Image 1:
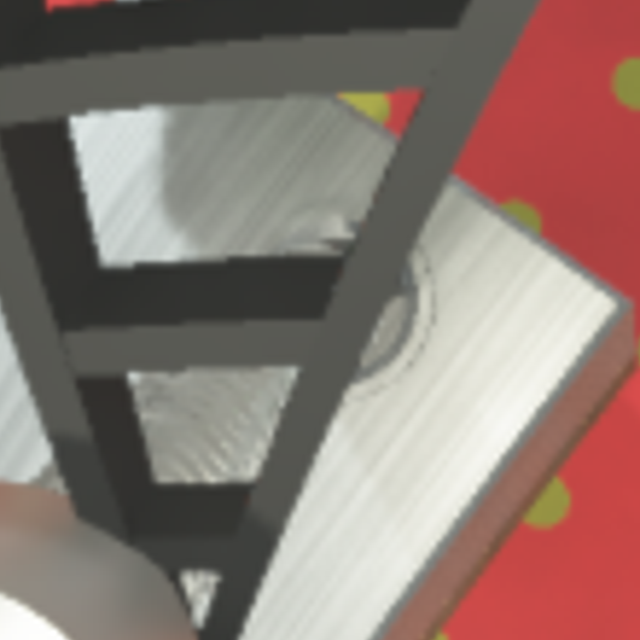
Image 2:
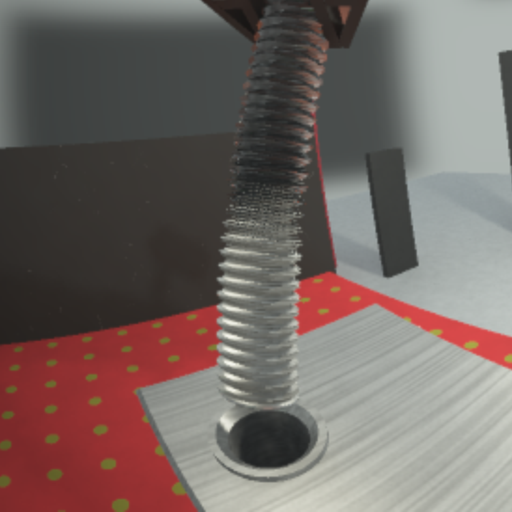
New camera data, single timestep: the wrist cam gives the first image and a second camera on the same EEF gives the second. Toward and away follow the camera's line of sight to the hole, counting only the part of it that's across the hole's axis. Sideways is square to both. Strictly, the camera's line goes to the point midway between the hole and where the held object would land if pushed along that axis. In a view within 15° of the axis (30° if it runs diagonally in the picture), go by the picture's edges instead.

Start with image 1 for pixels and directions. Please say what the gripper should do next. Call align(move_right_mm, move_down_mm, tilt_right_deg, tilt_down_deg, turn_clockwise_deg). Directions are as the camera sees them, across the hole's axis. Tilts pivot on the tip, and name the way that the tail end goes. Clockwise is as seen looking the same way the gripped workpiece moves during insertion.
align(0.0, -1.7, 2, -23, 0)
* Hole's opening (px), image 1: (333, 303)
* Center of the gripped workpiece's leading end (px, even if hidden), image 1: (316, 308)
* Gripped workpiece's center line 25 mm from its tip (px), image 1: (254, 377)
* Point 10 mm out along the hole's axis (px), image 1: (314, 292)
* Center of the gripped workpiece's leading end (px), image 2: (258, 395)
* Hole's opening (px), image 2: (266, 431)
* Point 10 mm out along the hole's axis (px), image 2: (253, 397)
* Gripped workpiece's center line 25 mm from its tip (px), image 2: (259, 272)
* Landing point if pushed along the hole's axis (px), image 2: (269, 425)
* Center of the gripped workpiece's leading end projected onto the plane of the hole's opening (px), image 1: (333, 317)
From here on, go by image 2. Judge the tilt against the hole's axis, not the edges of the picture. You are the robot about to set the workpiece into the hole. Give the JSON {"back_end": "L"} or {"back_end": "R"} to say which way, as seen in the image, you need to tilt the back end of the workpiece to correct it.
{"back_end": "L"}
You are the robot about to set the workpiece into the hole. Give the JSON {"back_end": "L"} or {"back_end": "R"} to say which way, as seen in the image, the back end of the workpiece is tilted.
{"back_end": "R"}
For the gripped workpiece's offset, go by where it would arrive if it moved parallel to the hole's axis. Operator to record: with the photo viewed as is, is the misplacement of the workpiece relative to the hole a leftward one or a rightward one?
Rightward
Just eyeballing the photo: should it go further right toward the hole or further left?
It should go further left.
